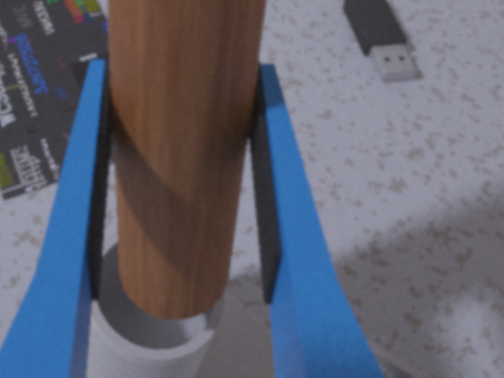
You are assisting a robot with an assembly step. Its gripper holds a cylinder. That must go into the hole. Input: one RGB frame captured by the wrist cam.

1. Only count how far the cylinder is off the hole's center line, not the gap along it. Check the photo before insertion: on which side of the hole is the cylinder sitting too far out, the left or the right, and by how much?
The right, 2 mm
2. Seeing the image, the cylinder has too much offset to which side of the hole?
The right
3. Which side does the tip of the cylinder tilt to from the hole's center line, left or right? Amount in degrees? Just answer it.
8.5° right
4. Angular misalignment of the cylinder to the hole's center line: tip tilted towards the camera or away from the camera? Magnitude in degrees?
3.2° away
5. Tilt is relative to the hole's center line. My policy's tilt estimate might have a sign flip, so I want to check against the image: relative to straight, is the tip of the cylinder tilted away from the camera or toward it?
The tip is tilted away from the camera.
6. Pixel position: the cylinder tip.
[174, 265]
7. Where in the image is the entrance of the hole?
[155, 287]
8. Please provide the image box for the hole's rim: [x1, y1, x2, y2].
[94, 232, 215, 349]
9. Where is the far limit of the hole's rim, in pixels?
[172, 236]
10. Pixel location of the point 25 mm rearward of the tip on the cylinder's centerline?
[177, 195]
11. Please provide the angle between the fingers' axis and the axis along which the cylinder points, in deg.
90.0
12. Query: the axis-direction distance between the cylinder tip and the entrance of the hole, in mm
10
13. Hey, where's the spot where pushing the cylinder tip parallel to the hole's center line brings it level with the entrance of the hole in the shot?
[165, 289]
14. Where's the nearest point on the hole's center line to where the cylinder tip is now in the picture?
[163, 262]
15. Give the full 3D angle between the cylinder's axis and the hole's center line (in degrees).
9.1
